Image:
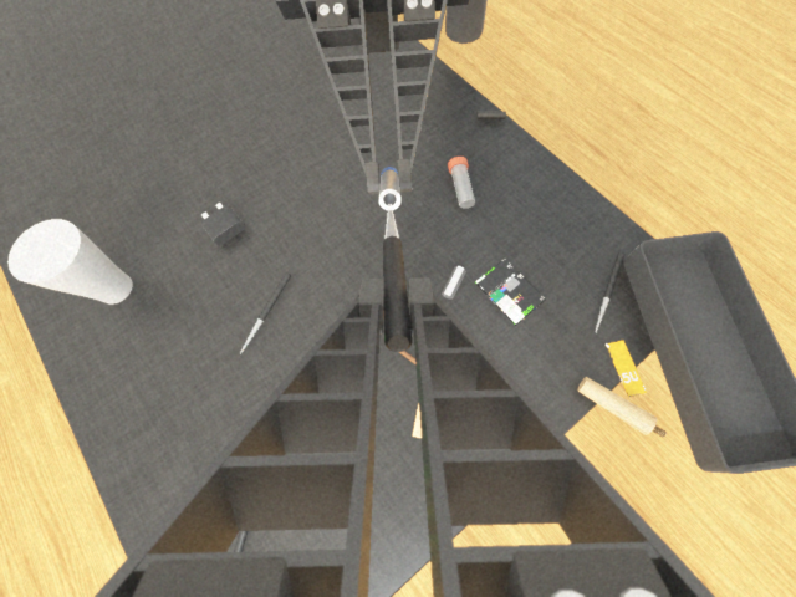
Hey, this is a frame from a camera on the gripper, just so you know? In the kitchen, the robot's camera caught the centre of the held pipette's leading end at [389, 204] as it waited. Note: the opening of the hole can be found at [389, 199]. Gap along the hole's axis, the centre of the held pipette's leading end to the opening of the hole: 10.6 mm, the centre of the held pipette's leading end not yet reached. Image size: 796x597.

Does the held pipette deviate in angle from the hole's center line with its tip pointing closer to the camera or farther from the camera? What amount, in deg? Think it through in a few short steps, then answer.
Tip at [389, 204]
50 mm back along its center line: [392, 248]
If it were straight, that would be at [390, 241]
The difference has a component of 7.4 px farther from the camera
At about 2.28 px/mm, that's 7.4 / 2.28 = 3.2 mm
Its rear end leans asin(3.2 / 50) = 4° that way, so its tip points closer to the camera
So: 4 degrees closer
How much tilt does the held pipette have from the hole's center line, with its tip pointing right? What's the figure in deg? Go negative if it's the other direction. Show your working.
Tip at [389, 204]
50 mm back along its center line: [392, 248]
If it were straight, that would be at [390, 241]
The difference has a component of 2.6 px right
At about 2.45 px/mm, that's 2.6 / 2.45 = 1.1 mm
Its rear end leans asin(1.1 / 50) = 1° that way, so its tip points left
So: -1
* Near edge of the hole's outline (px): [389, 192]
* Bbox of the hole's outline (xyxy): [382, 192, 396, 206]
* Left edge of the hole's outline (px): [382, 199]
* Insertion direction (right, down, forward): [-0.03, -0.45, 0.89]
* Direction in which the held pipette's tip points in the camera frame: [-0.05, -0.51, 0.86]
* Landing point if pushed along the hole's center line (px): [389, 199]
